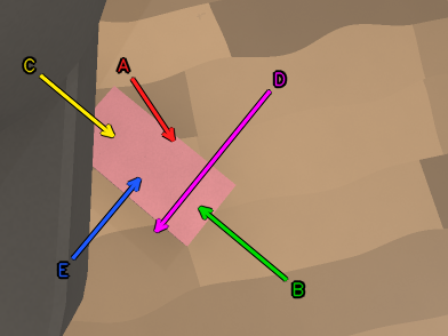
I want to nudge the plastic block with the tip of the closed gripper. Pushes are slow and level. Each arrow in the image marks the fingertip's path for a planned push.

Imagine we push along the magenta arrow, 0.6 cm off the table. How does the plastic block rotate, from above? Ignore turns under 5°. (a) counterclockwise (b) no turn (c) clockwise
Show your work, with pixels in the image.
The push goes from (269, 91) to (156, 230).
In the image, it goes mostly down.
The center of mass is at (148, 166).
The push's line passes right of the center of mass.
Pushing down, right of the center of mass, turns it clockwise.
Answer: c
